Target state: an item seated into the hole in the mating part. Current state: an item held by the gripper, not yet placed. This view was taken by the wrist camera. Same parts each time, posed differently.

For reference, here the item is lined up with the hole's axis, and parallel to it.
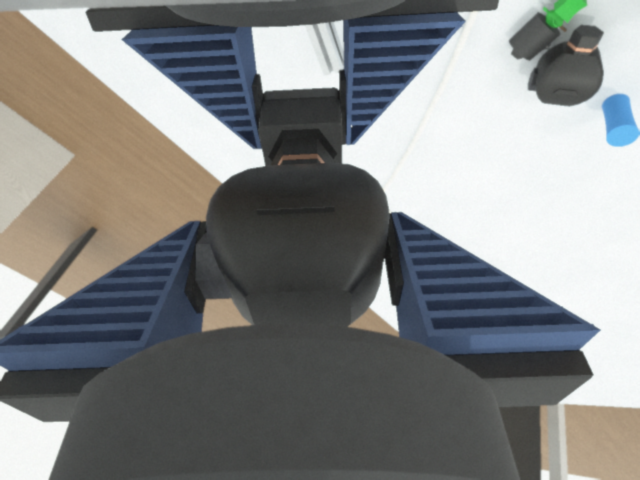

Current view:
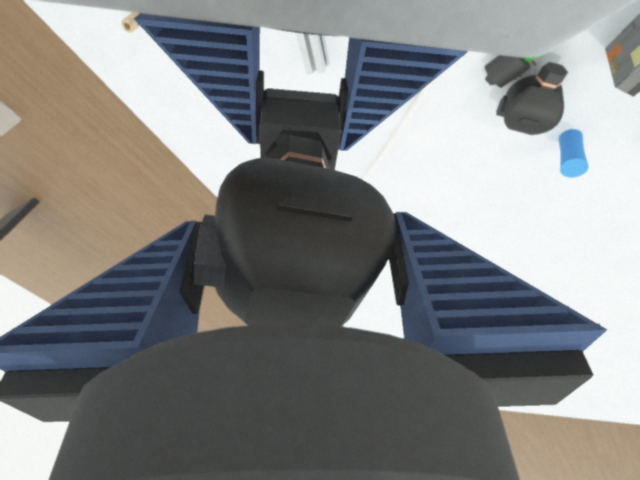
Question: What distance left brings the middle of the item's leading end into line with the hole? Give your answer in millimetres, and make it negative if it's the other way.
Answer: 0

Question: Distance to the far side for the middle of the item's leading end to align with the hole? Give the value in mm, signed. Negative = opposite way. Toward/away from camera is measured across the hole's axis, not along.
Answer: 3

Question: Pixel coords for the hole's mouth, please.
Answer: (298, 155)

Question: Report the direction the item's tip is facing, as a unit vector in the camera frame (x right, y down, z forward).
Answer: [-0.03, -0.78, 0.63]

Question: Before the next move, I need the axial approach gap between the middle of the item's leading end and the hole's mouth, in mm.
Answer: 5

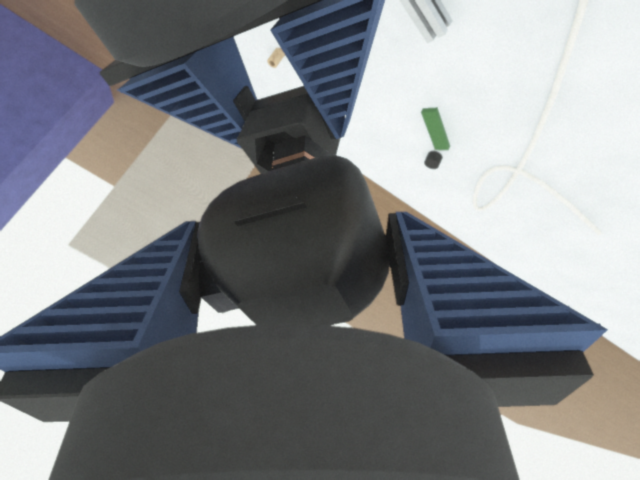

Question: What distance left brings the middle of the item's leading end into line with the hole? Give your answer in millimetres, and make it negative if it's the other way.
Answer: 6

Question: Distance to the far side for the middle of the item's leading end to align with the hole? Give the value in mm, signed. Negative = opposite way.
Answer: 5

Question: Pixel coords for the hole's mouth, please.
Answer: (284, 157)

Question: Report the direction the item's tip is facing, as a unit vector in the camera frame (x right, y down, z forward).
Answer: [-0.02, -0.77, 0.64]

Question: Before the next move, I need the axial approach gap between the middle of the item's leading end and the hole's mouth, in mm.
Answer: 3
